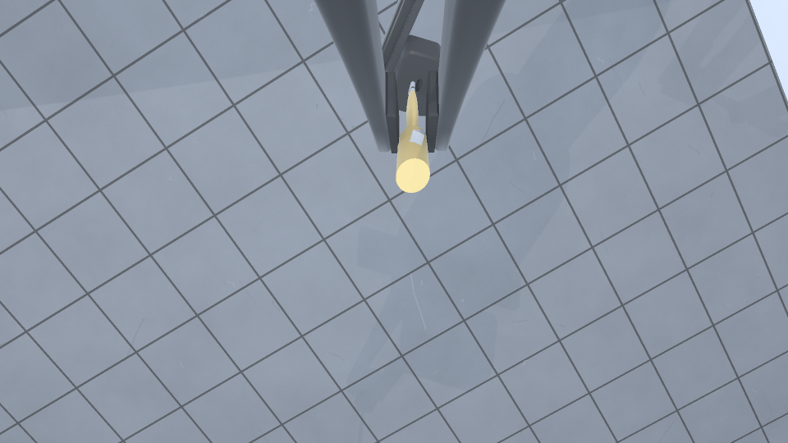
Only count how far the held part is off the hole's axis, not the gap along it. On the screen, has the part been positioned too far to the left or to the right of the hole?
It has been positioned too far to the left.
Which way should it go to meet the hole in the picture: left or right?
Right
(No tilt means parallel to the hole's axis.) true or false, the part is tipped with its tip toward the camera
true
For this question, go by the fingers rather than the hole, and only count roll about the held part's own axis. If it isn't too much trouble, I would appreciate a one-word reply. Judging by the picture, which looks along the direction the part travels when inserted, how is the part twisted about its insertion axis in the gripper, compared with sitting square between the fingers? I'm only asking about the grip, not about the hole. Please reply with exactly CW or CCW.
CW
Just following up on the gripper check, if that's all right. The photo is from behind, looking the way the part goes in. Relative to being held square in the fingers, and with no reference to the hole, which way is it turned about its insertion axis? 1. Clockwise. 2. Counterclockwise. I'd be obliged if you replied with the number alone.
1
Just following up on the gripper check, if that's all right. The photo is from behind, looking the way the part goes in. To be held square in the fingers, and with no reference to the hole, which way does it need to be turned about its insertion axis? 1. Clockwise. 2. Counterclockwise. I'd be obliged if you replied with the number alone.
2
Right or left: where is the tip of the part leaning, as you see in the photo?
right
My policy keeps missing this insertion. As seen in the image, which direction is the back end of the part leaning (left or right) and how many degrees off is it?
Left, 2 degrees
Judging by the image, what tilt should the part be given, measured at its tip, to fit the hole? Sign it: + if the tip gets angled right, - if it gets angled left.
-2°
